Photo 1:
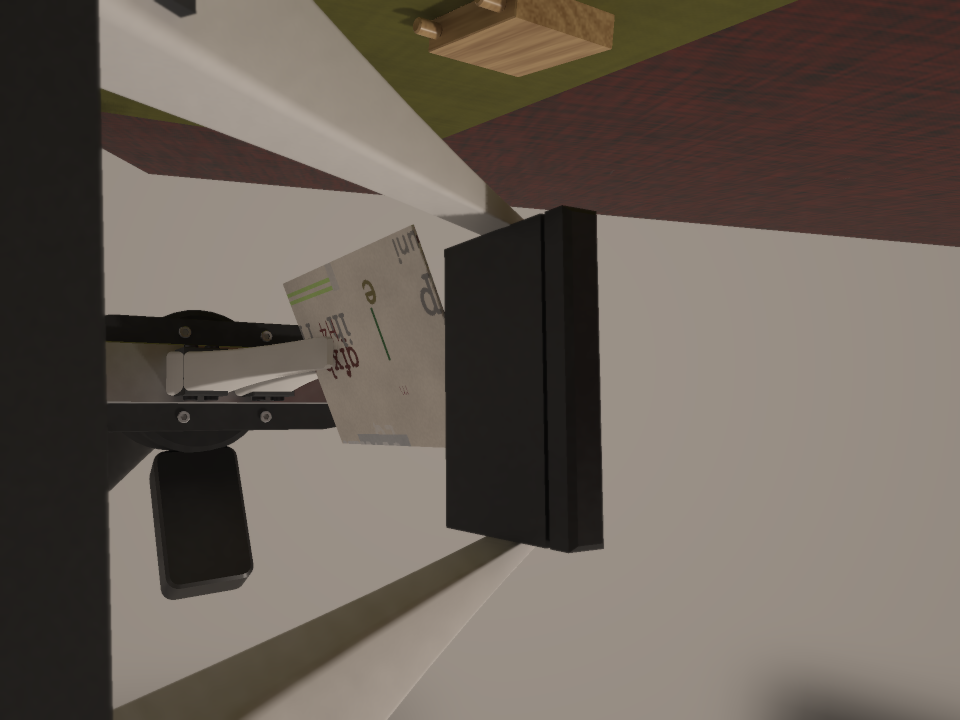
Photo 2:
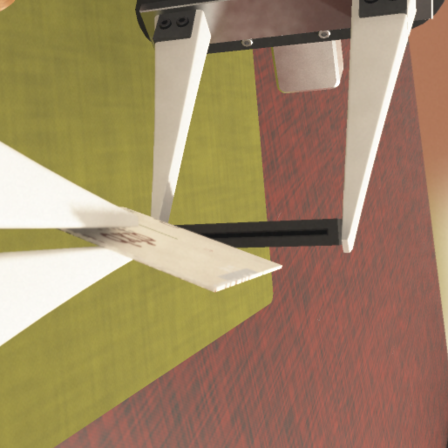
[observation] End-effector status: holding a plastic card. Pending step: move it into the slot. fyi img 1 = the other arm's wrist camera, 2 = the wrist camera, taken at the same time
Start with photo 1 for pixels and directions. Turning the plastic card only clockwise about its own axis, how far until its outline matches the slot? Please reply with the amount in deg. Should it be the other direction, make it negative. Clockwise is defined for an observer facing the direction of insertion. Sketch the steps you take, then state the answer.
Across its tip, its midline runs from [414, 230] to [488, 443]
Matched to the slot, that would run from [451, 227] to [453, 452]
So it's rolled about 22° clockwise
Answer: -22

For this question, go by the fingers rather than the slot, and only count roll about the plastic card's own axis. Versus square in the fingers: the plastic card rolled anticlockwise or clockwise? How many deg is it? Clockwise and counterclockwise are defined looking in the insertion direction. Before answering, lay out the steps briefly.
Across its tip, its midline runs from [414, 230] to [488, 443]
Square in the fingers, that would run from [451, 227] to [453, 452]
So it's rolled about 22° clockwise
Answer: 22° clockwise

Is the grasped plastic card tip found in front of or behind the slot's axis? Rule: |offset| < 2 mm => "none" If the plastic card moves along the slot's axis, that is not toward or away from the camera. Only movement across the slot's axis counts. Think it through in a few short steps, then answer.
Tip at [452, 338], slot at [460, 387]
Gap along the axis ≈ 3.3 mm
Pushed straight in, it lands at [460, 337]
Its miss has a component of 5.7 px away from the viewer
Scale that way ≈ 3.82 px/mm
Offset = 5.7 / 3.82 = 1.5 mm
Answer: none

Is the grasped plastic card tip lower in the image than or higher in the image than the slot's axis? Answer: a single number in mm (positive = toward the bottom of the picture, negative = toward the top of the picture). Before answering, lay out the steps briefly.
Tip at [452, 338], slot at [460, 387]
Gap along the axis ≈ 3.3 mm
Pushed straight in, it lands at [460, 337]
Its miss has a component of 49.1 px toward the top of the picture
Scale that way ≈ 4.49 px/mm
Offset = 49.1 / 4.49 = 10.9 mm
Answer: -10.9
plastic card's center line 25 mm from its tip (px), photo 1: [402, 348]
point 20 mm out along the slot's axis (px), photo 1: [418, 390]
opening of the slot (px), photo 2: [236, 235]
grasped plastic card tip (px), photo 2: [199, 236]
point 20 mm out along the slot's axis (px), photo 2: [221, 236]
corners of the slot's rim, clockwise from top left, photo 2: [157, 235], [323, 230], [323, 234], [157, 240]
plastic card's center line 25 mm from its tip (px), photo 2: [177, 237]
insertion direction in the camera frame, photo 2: [0.41, 0.06, 0.91]
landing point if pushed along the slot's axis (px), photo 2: [202, 236]

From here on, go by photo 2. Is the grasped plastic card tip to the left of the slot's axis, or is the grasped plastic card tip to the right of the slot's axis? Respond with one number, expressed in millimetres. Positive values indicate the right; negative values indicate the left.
-11.0

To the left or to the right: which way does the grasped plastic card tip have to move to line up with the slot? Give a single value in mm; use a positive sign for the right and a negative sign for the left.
11.0

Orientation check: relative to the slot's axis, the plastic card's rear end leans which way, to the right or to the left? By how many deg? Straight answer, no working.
0°
